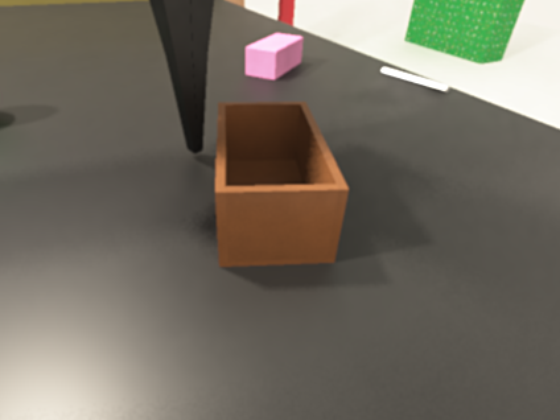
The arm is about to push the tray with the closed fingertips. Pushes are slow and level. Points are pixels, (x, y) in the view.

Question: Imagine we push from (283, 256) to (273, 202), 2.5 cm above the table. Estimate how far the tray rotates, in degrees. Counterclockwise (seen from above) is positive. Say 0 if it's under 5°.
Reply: 0
